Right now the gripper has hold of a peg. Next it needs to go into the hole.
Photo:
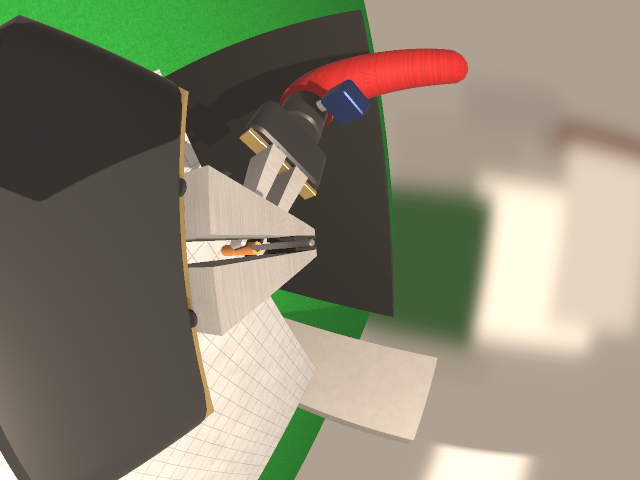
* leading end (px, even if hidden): (253, 247)
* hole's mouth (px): (257, 248)
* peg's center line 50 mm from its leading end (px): (295, 244)
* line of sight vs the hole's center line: 34°
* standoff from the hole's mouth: 1 mm
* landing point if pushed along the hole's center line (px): (252, 247)

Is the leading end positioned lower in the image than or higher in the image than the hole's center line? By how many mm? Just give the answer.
0 mm

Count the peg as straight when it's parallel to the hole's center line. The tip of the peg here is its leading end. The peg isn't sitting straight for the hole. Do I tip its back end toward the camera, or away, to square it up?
Away

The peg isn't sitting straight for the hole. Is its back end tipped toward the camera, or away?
Toward

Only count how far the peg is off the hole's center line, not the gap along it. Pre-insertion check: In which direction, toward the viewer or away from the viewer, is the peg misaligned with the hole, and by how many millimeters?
Toward the viewer, 4 mm

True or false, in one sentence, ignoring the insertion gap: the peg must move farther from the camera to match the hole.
True, it must move farther from the camera.
